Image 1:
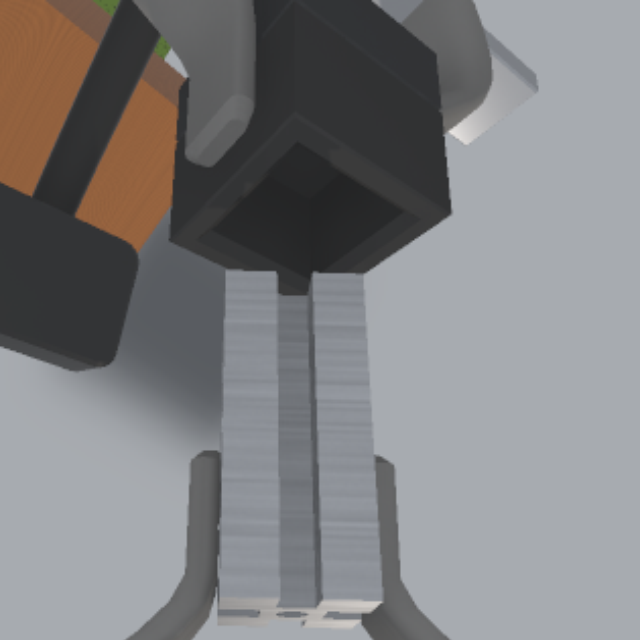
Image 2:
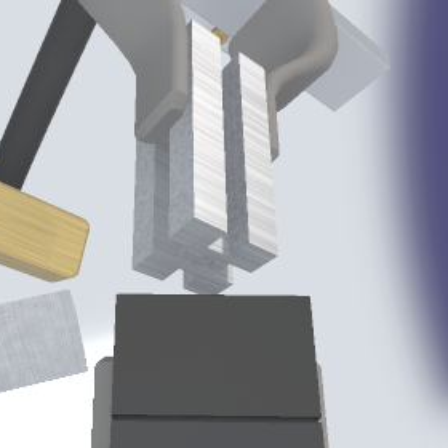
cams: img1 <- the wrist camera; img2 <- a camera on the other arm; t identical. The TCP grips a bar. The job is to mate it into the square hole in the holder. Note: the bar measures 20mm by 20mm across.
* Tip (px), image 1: [287, 312]
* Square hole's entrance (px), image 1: [305, 230]
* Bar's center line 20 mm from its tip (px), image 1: [289, 426]
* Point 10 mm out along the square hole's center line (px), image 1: [306, 282]
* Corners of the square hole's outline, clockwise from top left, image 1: [210, 239], [298, 155], [405, 220], [310, 288]
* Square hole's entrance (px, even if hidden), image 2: [204, 334]
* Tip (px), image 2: [203, 262]
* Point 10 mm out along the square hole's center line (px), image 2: [203, 288]
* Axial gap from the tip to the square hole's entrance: 0.0133 m
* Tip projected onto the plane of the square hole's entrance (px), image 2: [204, 325]
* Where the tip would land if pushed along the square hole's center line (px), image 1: [287, 243]
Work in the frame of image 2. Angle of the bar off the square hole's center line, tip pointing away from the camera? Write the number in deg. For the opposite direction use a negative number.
-1
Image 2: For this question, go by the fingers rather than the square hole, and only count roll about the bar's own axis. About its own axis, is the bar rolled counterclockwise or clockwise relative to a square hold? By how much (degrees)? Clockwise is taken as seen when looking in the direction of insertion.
1 degree clockwise
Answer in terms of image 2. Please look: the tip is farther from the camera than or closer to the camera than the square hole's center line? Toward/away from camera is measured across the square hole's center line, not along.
Closer
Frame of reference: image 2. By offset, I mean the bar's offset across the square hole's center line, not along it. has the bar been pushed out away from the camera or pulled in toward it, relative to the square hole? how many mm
pulled in toward the camera, 4.2 mm
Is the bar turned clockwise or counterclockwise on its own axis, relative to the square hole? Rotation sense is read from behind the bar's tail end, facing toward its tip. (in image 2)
Counterclockwise
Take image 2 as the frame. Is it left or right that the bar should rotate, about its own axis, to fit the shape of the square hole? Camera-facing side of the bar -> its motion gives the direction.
Left
